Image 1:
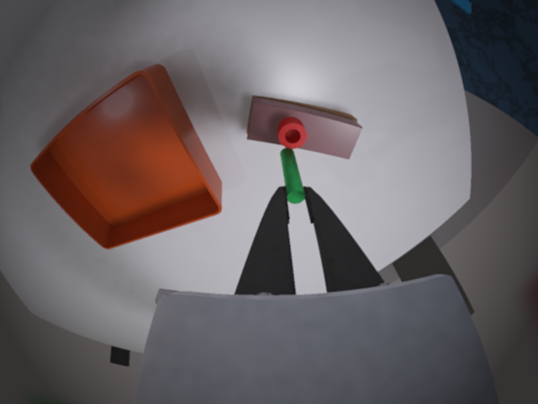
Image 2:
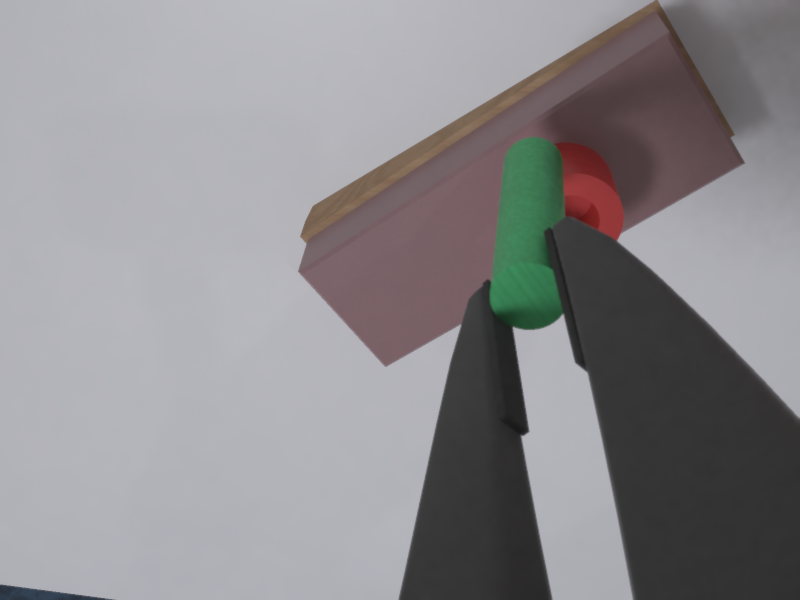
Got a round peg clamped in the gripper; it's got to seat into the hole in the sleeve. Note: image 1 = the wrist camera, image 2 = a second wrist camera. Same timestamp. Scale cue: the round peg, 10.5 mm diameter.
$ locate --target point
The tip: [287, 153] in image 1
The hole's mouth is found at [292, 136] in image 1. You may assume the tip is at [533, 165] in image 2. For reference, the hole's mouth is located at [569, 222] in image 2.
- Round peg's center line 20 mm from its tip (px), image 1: [290, 170]
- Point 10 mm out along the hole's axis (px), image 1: [294, 142]
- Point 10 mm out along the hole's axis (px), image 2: [574, 249]
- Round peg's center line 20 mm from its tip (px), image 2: [531, 213]
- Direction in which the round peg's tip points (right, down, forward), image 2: [0.13, -0.52, 0.84]
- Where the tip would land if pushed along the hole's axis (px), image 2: [532, 163]
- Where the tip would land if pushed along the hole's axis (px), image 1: [287, 153]
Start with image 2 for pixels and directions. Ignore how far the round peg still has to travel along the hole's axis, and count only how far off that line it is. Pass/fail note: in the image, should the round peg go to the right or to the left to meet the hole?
To the right
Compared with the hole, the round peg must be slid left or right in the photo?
Right
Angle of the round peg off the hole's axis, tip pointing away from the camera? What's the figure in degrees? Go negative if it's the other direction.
+2
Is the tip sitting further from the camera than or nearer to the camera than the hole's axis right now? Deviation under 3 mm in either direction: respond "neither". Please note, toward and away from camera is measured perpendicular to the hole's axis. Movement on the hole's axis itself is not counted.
Nearer
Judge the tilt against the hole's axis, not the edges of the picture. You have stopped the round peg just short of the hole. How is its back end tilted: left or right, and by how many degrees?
Left, 4°
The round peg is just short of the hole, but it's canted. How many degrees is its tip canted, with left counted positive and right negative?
-4°
